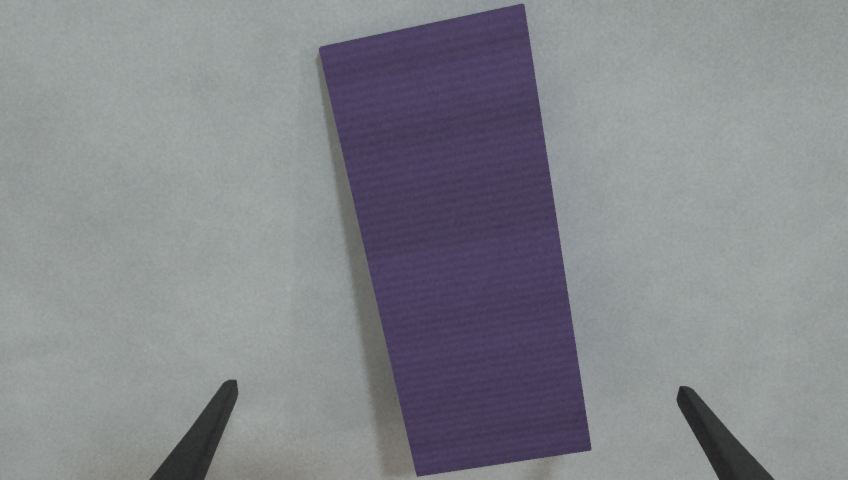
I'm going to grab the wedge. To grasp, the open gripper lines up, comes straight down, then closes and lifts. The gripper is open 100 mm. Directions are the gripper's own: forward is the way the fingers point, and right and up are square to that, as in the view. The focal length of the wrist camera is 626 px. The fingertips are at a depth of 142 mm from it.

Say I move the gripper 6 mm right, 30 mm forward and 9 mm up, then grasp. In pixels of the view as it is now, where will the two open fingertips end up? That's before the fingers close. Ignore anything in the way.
(285, 286) and (664, 292)

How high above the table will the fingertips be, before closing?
7 mm

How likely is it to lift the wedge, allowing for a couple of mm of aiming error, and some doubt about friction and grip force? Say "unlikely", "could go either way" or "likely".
likely
